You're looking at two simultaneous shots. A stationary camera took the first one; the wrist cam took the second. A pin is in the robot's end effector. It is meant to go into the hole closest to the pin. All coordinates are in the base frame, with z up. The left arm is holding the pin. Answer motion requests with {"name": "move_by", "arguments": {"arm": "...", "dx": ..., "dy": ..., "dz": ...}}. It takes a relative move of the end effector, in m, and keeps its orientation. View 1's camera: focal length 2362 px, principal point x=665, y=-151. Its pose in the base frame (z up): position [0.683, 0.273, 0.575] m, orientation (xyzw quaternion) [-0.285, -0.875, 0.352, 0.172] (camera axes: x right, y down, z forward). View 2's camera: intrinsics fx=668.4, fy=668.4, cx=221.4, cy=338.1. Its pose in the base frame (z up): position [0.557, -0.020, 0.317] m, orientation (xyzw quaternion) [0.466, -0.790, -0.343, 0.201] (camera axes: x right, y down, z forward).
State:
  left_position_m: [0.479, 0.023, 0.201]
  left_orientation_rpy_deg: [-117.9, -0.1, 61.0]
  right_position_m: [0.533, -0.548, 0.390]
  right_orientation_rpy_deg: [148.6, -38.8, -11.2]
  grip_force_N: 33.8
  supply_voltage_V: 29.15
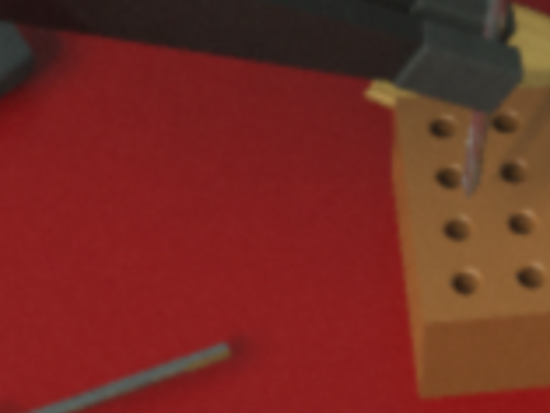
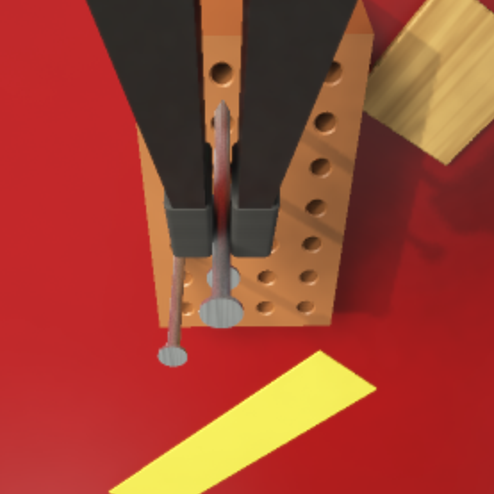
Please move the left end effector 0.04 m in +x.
{"name": "move_by", "arguments": {"arm": "left", "dx": 0.040, "dy": 0.000, "dz": 0.000}}
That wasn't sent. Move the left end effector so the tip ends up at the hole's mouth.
{"name": "move_by", "arguments": {"arm": "left", "dx": 0.002, "dy": -0.001, "dz": -0.010}}
